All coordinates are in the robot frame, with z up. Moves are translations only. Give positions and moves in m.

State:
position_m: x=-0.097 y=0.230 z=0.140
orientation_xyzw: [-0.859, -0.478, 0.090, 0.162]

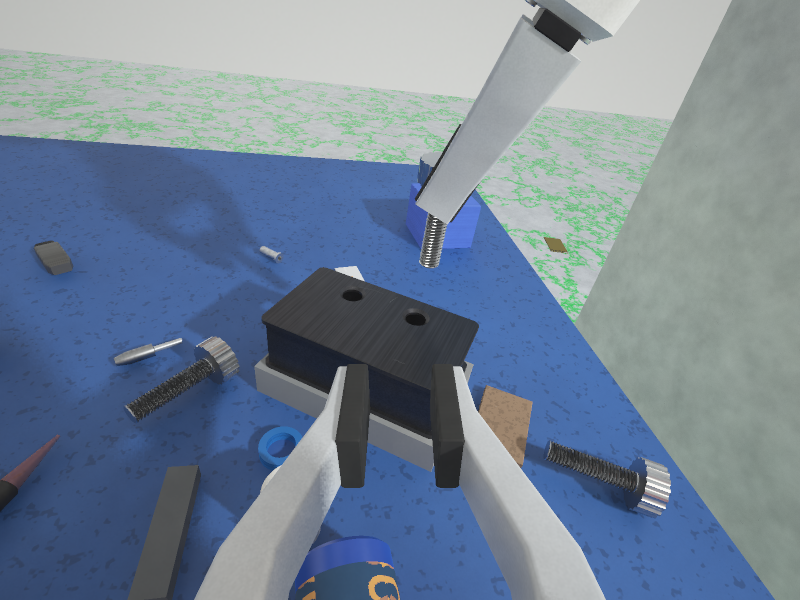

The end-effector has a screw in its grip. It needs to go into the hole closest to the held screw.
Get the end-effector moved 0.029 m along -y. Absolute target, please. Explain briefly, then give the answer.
Now at x=-0.097 y=0.230 z=0.140
Move by x=0.000 y=-0.029 z=0.000
x: -0.097 + 0.000 = -0.097
y: 0.230 - 0.029 = 0.201
z: 0.140 + 0.000 = 0.140
Answer: x=-0.097 y=0.201 z=0.140

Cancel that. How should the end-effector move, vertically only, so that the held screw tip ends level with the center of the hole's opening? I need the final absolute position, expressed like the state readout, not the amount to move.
x=-0.097 y=0.230 z=0.110
